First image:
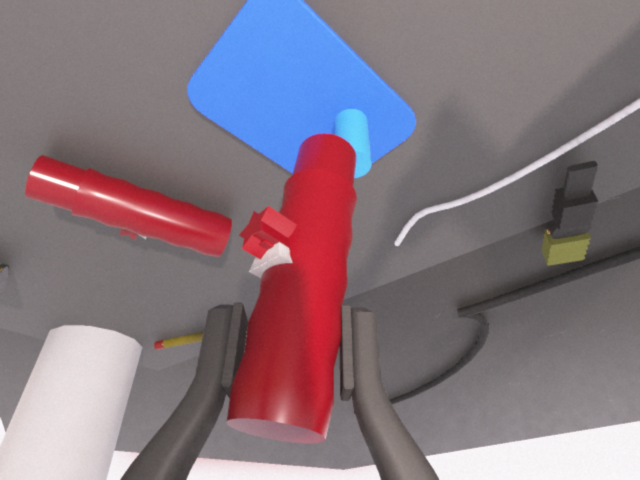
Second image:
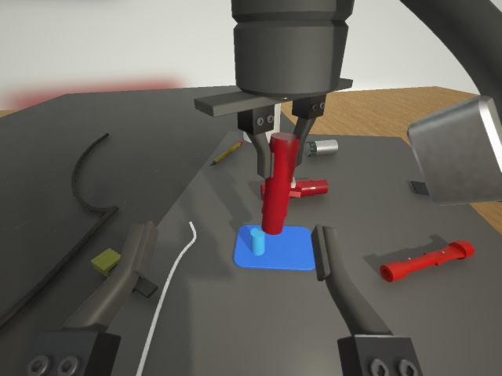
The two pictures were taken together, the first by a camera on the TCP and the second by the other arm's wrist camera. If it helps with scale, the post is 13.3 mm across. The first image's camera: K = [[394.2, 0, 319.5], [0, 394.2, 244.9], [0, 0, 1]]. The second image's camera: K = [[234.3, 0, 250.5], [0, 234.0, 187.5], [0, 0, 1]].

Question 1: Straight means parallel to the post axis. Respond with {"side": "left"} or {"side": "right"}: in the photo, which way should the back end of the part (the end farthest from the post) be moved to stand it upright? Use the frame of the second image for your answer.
{"side": "left"}

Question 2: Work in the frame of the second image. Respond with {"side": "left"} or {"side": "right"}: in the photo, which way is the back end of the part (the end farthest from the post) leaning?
{"side": "right"}

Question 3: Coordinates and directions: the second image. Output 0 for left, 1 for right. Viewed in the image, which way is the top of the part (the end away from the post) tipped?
1

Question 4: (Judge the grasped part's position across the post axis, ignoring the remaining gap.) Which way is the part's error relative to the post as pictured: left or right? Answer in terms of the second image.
Right

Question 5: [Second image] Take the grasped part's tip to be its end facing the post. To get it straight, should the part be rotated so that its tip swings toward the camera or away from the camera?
Away from the camera
